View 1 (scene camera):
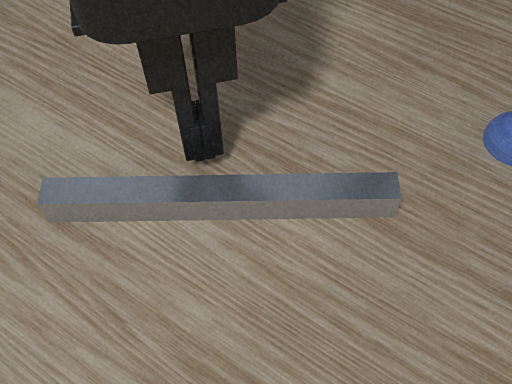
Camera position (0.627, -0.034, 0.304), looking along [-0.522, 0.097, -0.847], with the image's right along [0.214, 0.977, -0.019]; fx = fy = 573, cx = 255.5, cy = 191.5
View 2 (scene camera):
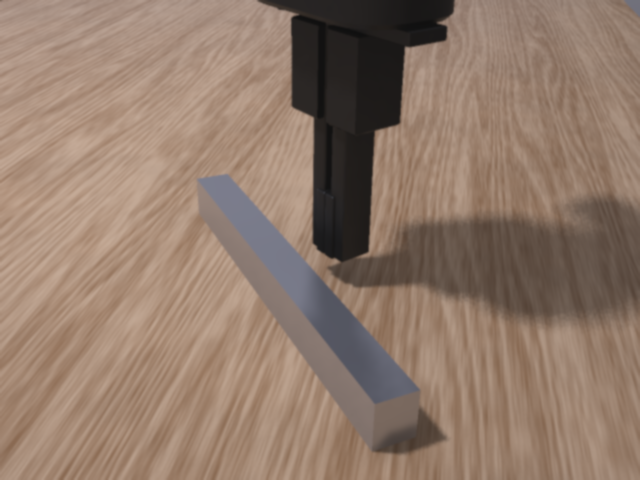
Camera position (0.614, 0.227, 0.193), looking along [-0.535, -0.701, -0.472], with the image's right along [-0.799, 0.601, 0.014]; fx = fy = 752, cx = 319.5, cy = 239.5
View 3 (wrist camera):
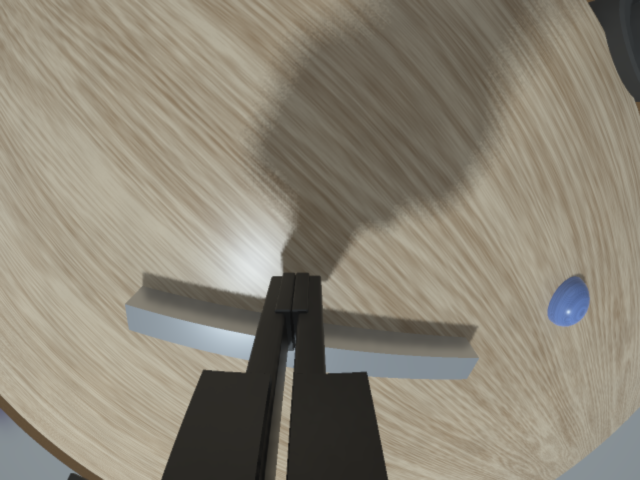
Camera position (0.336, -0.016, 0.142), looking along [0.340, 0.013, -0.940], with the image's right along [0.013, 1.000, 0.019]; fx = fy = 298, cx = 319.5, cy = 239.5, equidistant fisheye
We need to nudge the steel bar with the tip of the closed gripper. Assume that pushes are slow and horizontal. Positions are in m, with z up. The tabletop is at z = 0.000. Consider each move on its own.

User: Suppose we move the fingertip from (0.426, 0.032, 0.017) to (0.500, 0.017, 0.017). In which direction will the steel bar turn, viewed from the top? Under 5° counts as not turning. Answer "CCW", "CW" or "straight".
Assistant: CW

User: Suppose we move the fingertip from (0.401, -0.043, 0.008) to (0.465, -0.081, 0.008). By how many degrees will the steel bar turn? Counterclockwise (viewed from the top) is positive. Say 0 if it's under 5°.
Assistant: 24

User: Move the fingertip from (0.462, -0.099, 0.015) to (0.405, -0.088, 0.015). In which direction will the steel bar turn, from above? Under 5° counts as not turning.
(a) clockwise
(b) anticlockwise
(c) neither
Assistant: a

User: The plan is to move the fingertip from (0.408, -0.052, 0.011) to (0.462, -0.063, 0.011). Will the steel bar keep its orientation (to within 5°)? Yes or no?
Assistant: No

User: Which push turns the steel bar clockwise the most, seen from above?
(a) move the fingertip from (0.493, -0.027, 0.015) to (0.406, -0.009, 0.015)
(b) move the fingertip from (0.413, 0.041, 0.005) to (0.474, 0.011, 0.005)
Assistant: (b)

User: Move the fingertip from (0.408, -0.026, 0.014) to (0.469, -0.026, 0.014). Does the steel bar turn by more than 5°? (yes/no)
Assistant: yes
